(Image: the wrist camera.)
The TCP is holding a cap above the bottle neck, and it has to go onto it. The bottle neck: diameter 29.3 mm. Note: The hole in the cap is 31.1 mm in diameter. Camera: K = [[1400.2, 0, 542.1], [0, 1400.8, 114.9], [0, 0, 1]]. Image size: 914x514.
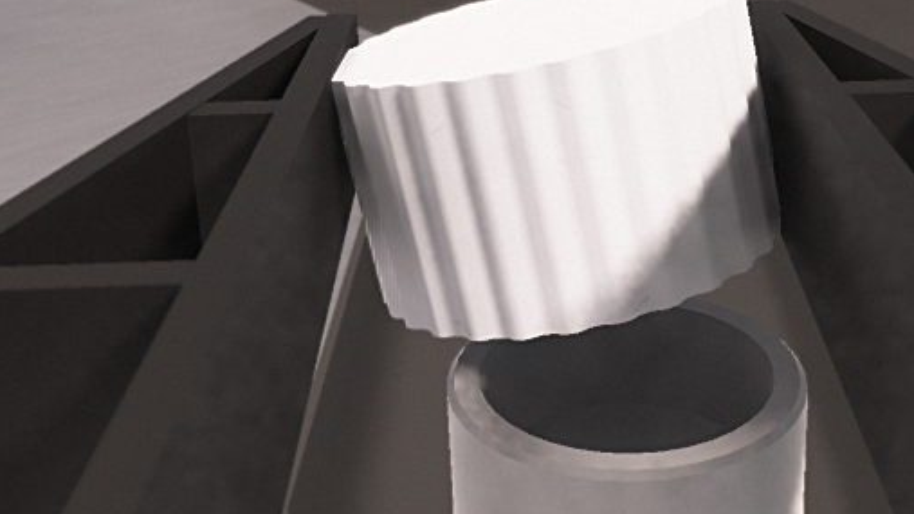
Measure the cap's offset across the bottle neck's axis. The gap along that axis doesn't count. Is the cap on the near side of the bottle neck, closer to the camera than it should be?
No
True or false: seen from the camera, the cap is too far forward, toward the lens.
False
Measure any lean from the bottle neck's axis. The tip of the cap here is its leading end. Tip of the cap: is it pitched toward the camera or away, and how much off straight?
Toward, 5°
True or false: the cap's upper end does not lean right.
true
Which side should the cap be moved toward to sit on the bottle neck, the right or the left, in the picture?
right
